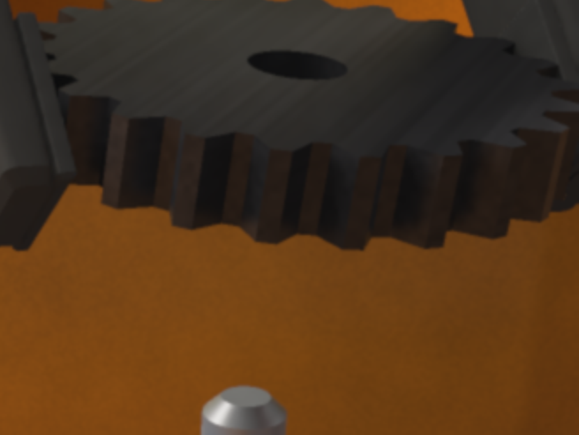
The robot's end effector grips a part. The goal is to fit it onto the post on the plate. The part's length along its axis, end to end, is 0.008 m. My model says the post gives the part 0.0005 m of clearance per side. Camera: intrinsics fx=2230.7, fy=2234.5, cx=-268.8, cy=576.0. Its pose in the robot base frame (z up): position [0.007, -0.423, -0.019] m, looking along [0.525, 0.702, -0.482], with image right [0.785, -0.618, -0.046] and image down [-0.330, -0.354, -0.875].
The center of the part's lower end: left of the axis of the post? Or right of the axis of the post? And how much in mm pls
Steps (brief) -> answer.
Leading end at (283, 150), post at (245, 396)
Gap along the axis ≈ 23.4 mm
Pushed straight on, it lands at (265, 385)
Its miss has a component of 18.8 px right
Scale that way ≈ 10.7 px/mm
Offset = 18.8 / 10.7 = 1.8 mm
Answer: right, 1.8 mm

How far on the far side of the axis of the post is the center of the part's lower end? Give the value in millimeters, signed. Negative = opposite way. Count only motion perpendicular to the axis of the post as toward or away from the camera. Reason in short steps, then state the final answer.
Leading end at (283, 150), post at (245, 396)
Gap along the axis ≈ 23.4 mm
Pushed straight on, it lands at (265, 385)
Its miss has a component of 11.7 px away from the camera
Scale that way ≈ 4.28 px/mm
Offset = 11.7 / 4.28 = 2.7 mm
Answer: +2.7

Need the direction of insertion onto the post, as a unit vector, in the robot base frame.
[0.00, 0.00, -1.00]

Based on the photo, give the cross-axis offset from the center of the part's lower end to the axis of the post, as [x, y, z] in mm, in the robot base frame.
[-3.2, -0.3, 0.0]

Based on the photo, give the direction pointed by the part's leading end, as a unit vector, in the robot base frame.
[-0.06, 0.06, -1.00]

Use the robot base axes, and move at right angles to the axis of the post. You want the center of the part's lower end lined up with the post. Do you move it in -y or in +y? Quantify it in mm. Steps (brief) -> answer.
Move right ≈ -1.8 mm, along [0.62, -0.78, 0.00]
Move away from the camera ≈ -2.7 mm, along [0.78, 0.62, 0.00]
y: -1.8 × -0.78 + -2.7 × 0.62 = -0.3 mm
Answer: -y, 0.3 mm

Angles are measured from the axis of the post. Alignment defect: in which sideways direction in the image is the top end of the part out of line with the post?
Right

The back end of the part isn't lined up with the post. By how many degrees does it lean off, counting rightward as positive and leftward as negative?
+5°
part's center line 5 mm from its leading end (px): (292, 96)
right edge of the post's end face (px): (270, 397)
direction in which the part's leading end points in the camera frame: [-0.04, 0.87, 0.49]
